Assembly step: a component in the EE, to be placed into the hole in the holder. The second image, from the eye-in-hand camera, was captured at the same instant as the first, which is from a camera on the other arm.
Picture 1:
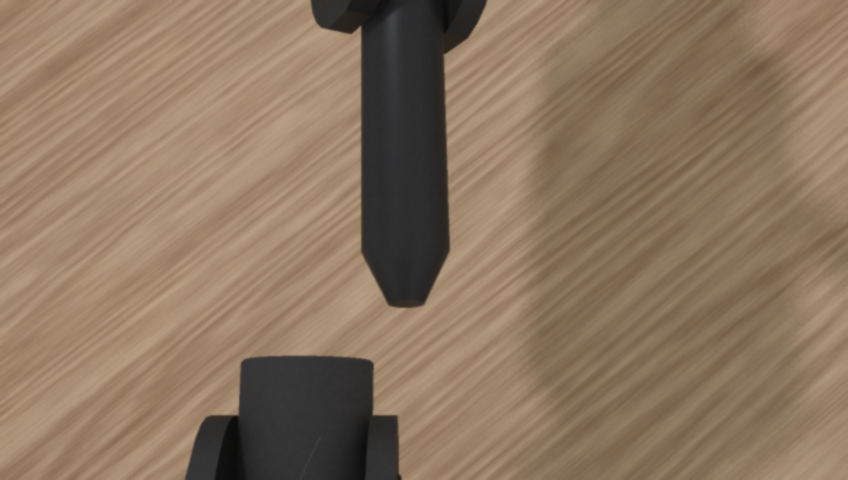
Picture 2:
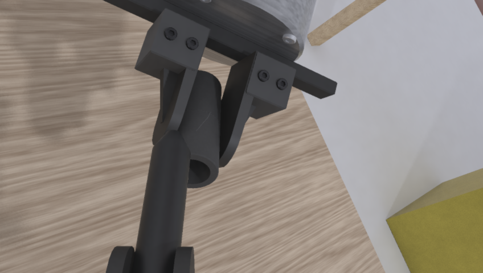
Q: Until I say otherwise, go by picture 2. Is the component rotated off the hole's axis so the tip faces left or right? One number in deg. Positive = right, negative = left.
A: 0
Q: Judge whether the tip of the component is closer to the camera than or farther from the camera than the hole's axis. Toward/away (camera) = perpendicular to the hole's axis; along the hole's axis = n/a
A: closer
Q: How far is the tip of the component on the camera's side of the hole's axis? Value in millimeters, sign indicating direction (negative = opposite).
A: 23
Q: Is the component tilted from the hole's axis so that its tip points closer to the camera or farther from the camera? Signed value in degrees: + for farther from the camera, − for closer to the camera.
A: -5
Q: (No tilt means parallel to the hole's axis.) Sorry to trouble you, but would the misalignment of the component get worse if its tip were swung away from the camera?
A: No
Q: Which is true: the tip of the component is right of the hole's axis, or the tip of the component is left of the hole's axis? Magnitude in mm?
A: 7 mm left
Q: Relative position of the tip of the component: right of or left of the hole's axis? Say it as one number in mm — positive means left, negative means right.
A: 7
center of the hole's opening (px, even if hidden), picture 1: x=308, y=360
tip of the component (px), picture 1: x=406, y=304
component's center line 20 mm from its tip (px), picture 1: x=404, y=152
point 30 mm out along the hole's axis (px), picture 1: x=313, y=159
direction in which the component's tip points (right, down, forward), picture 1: [0.02, 0.96, -0.29]
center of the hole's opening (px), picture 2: x=191, y=172
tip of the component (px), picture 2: x=173, y=134
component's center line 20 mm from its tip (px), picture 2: x=166, y=191
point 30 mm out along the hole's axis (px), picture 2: x=184, y=249
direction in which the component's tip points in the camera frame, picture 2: [0.02, -0.77, 0.64]
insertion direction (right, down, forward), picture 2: [0.00, -0.72, 0.69]
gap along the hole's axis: 5 mm
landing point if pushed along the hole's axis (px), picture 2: x=175, y=122
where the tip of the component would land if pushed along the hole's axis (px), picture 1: x=406, y=348
